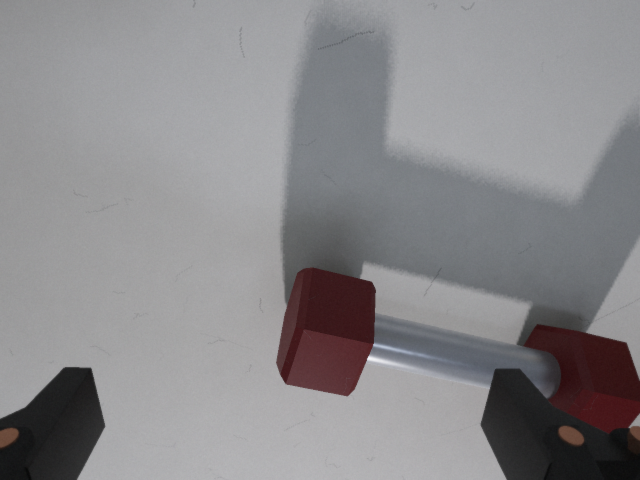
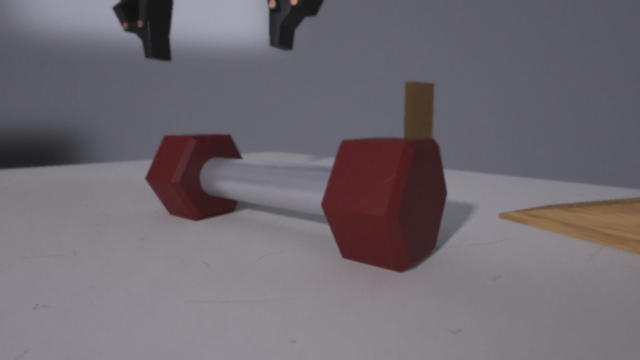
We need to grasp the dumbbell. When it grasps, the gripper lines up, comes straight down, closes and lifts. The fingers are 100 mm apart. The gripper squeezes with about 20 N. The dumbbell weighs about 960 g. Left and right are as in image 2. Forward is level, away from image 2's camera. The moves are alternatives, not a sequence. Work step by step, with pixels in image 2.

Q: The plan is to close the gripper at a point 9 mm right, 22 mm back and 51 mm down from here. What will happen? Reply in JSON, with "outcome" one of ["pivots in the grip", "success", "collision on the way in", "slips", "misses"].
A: Open fingertips: (167, 127) and (290, 126)
Their height above the table: 55 mm
Way in: clear.
Between the pads: nothing. They close 5 mm short of it.
Answer: {"outcome": "misses"}

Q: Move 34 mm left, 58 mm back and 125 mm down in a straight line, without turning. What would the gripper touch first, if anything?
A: Path of the gripper's tip: (215, 54) to (143, 251)
Height above the table: 106 mm to -18 mm
After 79 mm, a finger hits the dumbbell at (234, 159).
Answer: The dumbbell
